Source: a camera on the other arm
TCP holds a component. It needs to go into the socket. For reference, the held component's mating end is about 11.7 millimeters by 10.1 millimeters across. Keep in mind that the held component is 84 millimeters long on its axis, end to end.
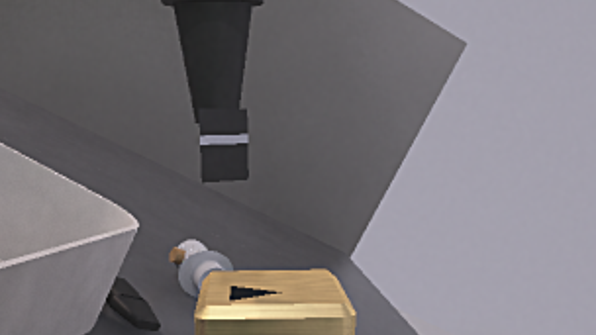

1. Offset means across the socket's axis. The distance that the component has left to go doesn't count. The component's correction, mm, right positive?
6.1 mm
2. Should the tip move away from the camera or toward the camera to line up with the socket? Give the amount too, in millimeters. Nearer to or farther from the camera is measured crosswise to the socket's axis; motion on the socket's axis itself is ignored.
away, 1.6 mm
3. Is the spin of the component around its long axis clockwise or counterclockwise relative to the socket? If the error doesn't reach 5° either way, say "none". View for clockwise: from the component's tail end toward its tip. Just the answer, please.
none
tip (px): (218, 180)
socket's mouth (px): (247, 292)
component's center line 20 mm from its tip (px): (215, 85)
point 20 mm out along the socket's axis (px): (246, 208)
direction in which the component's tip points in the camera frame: [0.01, 0.96, 0.29]
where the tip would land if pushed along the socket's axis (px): (221, 295)
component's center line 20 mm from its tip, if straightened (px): (215, 85)
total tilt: 0°
